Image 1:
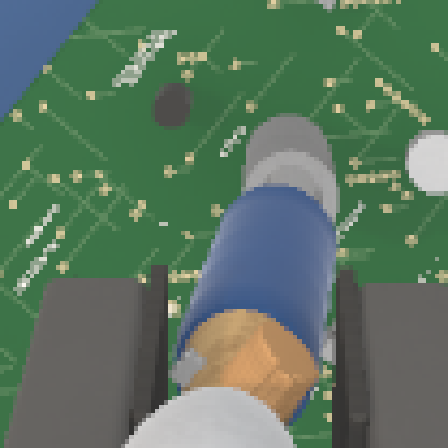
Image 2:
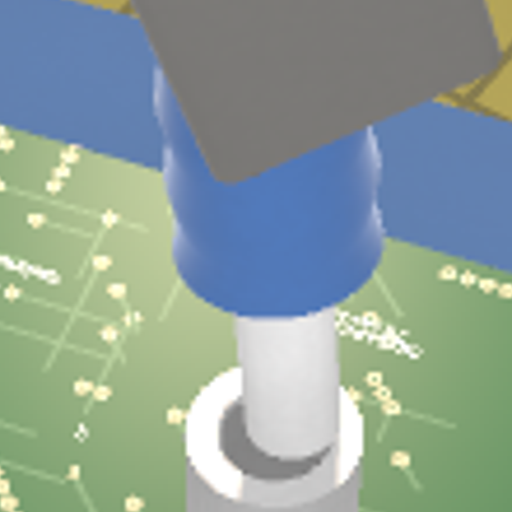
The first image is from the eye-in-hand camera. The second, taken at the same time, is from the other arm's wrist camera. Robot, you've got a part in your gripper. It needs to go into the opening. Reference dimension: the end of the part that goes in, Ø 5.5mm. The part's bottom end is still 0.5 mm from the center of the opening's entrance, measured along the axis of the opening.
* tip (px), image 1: (291, 190)
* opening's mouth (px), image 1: (290, 200)
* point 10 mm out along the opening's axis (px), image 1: (293, 231)
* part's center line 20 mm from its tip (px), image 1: (270, 268)
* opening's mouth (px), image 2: (274, 433)
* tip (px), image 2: (293, 423)
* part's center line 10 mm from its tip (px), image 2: (283, 301)
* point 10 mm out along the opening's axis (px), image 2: (278, 324)
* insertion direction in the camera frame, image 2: [-0.02, 0.62, 0.78]
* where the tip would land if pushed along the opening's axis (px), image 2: (293, 428)
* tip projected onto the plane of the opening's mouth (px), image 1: (291, 188)
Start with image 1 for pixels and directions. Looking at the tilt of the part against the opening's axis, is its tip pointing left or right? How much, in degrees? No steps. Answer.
7° right
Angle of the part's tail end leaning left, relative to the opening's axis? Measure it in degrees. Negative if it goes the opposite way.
7
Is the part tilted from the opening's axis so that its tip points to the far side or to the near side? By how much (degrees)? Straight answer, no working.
2° to the near side
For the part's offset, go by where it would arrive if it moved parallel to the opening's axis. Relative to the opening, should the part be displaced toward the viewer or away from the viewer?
Away from the viewer
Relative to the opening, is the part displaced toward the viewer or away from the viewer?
Toward the viewer
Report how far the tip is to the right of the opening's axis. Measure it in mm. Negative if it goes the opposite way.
0.1
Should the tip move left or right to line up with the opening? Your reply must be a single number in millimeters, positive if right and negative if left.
-0.1
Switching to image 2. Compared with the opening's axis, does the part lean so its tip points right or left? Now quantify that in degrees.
5° right
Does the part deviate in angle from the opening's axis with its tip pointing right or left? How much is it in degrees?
5° right
